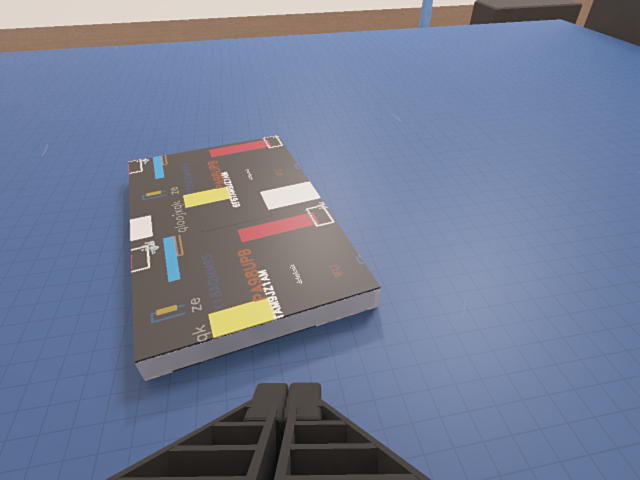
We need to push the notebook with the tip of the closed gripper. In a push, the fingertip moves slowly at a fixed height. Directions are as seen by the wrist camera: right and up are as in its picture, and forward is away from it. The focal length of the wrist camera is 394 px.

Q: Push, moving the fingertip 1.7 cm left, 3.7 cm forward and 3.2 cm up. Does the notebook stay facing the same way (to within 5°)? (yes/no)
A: yes
